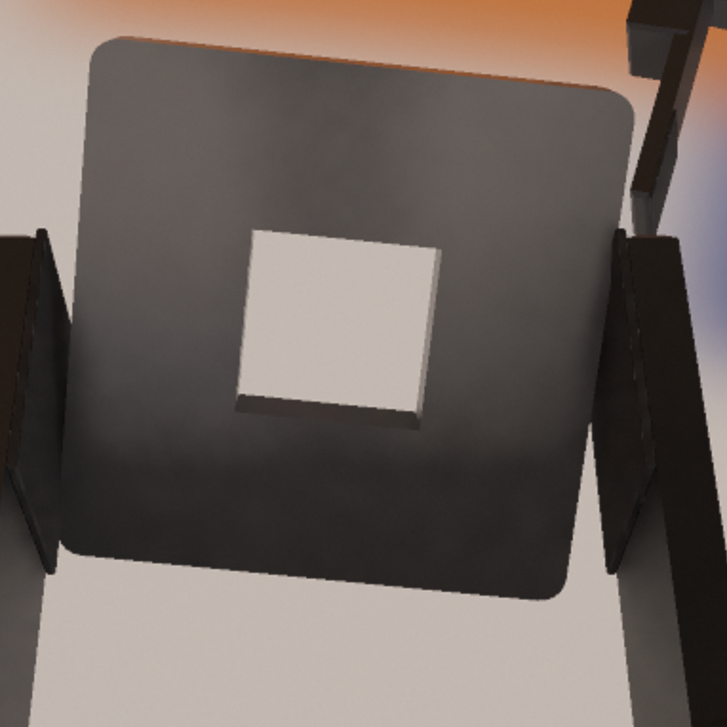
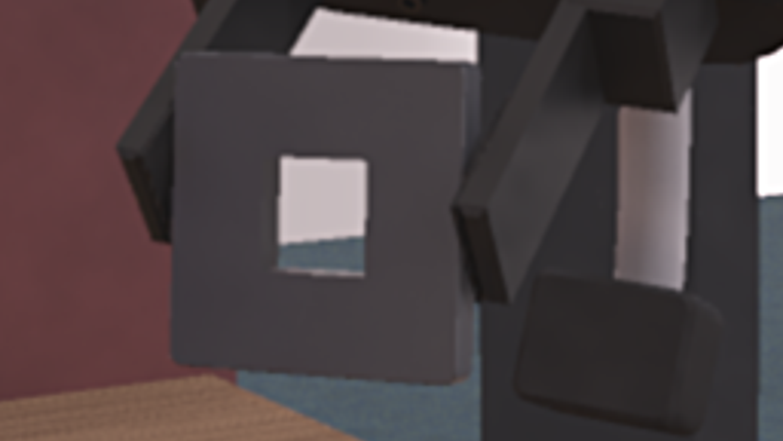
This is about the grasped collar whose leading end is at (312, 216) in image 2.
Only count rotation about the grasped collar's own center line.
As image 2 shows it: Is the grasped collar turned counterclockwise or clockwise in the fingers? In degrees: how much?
counterclockwise, 6°
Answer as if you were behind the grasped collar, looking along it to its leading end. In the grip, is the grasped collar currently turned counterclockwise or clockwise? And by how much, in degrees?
clockwise, 6°
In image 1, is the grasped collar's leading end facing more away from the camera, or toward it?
away
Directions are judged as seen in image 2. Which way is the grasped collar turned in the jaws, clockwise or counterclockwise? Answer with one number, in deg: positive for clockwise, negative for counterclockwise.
-6
